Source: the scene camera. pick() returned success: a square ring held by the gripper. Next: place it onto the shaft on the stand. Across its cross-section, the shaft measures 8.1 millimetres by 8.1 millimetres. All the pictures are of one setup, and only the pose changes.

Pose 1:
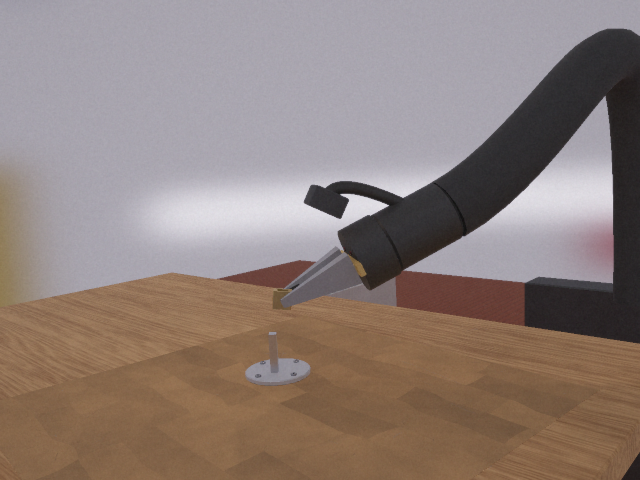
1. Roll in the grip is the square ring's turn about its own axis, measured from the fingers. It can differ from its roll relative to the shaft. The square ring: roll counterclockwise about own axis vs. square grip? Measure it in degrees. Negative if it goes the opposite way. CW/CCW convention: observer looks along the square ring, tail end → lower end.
-8
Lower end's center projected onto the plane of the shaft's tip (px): (283, 330)
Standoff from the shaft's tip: 0.0249 m

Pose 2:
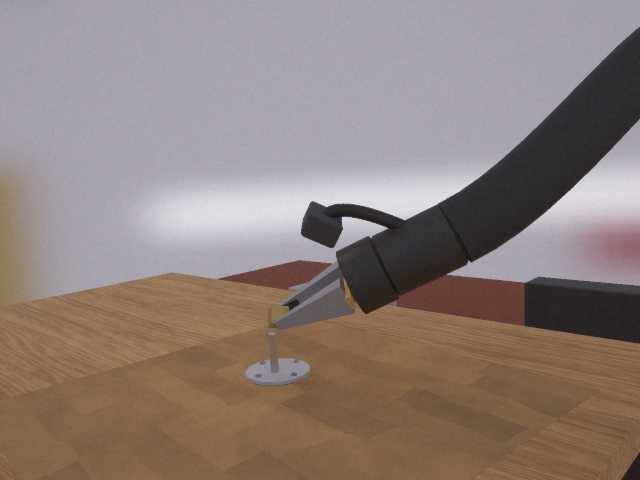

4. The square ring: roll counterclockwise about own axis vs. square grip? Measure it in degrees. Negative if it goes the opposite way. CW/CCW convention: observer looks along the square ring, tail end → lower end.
18
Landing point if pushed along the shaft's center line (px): (279, 331)
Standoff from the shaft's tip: 0.0063 m
